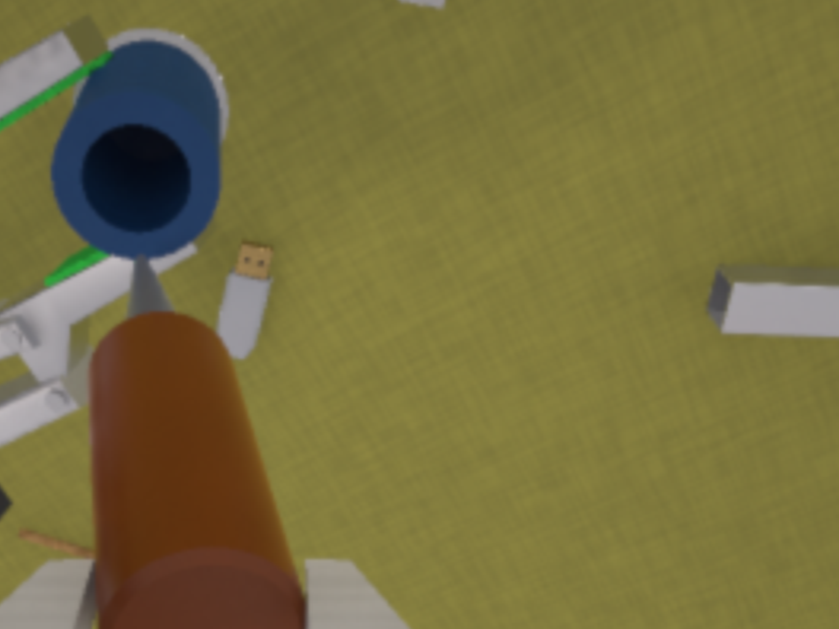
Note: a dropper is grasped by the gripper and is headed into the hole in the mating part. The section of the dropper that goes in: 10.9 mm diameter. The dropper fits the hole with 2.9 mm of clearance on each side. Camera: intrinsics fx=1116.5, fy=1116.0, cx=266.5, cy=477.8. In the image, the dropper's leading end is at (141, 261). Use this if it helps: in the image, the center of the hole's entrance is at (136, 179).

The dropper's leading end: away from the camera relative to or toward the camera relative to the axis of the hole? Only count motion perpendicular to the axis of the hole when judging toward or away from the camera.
Away
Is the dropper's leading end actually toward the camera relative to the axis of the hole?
No
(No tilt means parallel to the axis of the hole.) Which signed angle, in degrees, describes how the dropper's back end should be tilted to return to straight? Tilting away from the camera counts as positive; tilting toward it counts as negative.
+2°
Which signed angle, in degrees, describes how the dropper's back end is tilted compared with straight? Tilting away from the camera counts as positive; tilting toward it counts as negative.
-2°
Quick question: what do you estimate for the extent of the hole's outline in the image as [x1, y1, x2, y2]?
[81, 124, 190, 232]
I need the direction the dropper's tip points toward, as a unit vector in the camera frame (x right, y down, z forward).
[-0.15, -0.51, 0.85]
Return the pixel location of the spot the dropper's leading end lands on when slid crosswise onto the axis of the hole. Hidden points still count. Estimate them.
(135, 185)
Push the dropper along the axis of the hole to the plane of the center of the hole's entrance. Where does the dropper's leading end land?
(142, 254)
